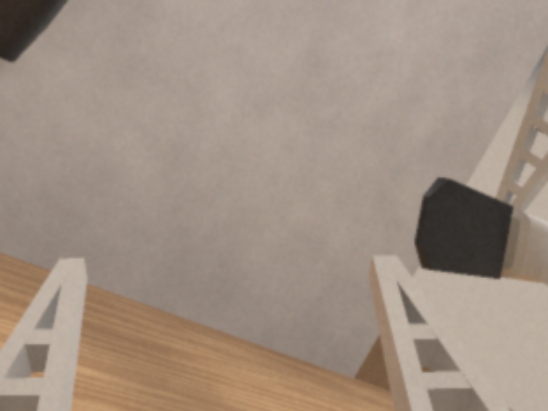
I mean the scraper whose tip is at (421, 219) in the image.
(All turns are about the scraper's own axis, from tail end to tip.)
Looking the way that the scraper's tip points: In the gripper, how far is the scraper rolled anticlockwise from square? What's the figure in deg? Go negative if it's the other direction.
-26
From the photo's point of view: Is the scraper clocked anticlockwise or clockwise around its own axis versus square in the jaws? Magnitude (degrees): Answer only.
anticlockwise, 26°
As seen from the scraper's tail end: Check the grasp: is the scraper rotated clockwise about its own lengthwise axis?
yes
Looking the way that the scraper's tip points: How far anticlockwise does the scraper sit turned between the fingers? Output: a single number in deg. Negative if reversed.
-26
